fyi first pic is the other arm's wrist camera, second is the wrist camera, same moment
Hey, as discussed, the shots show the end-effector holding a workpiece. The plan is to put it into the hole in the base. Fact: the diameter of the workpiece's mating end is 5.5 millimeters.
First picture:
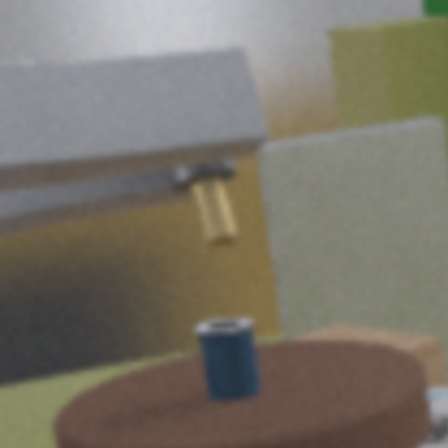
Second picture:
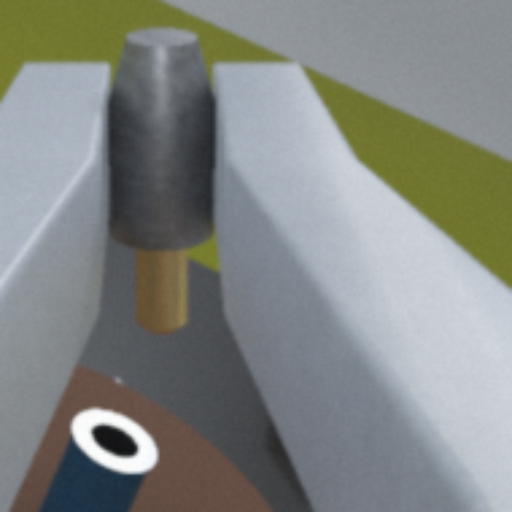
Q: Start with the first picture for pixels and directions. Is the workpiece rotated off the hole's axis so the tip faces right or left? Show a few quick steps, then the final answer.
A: Tip at (223, 244)
10 mm back along its center line: (206, 186)
If it were straight, that would be at (213, 183)
The difference has a component of 7.4 px left
At about 6.13 px/mm, that's 7.4 / 6.13 = 1.2 mm
Its rear end leans asin(1.2 / 10) = 7° that way, so its tip points right
Final answer: Right
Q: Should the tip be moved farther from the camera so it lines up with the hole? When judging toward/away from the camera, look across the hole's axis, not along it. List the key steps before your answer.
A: The first picture: tip at (223, 244), hole at (224, 325)
The second picture: tip at (161, 325), hole at (114, 440)
Let g be the gap along the axis, d the offset away from the first picture's camera, and s the offset to the right in the first picture
s ≈ 1.9 mm
In the first picture it looks 13.2 mm out along the axis: 0.98 g + 0.22 d = 13.2
In the second picture it looks -0.4 mm across the axis (right is positive): -0.98 d + 0.2 s = -0.4
Solving: g = 13.3 mm, d = 0.8 mm
Final answer: No
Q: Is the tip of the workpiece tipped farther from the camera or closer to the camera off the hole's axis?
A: Closer
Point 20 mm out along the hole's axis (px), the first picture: (205, 206)
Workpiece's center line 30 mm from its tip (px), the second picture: (161, 55)
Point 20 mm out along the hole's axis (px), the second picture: (185, 281)
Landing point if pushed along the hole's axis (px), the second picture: (115, 430)
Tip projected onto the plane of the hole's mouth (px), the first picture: (235, 322)
